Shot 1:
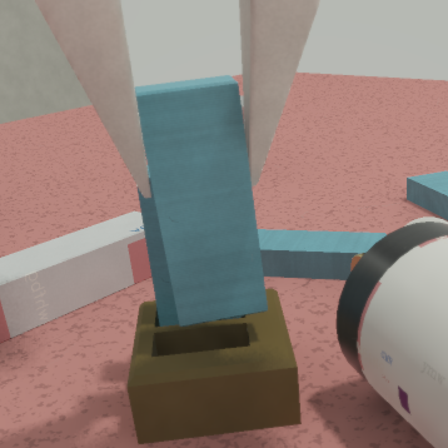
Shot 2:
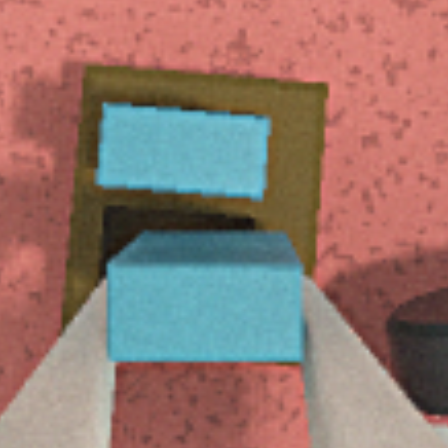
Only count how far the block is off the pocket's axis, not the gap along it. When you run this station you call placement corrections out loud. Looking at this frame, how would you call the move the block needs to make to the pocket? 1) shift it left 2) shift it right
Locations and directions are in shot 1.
1

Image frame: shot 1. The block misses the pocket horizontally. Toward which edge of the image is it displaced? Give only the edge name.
right

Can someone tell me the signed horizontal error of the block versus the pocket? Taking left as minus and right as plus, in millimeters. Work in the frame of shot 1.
+6.9 mm

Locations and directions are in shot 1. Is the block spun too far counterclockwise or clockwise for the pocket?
Counterclockwise

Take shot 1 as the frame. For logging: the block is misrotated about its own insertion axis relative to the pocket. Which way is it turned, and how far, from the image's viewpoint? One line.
counterclockwise 4.7 degrees

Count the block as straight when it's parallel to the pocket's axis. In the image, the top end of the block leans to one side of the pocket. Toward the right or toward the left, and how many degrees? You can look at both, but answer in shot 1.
Toward the left, 2.4°

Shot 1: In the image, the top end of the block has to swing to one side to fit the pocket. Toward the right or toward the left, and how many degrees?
Toward the right, 2.4°
